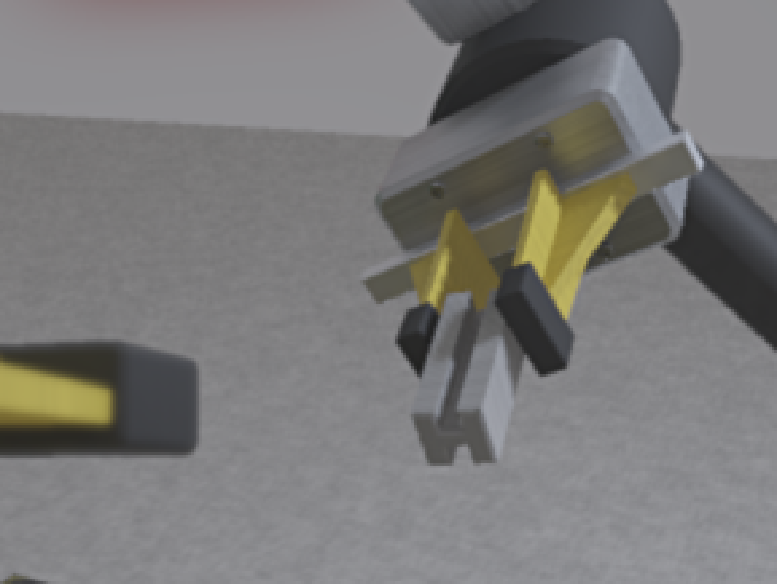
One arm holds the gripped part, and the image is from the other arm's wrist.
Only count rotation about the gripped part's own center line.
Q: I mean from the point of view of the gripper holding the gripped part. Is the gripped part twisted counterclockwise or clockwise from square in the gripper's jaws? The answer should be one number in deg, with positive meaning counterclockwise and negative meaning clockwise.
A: 16.0
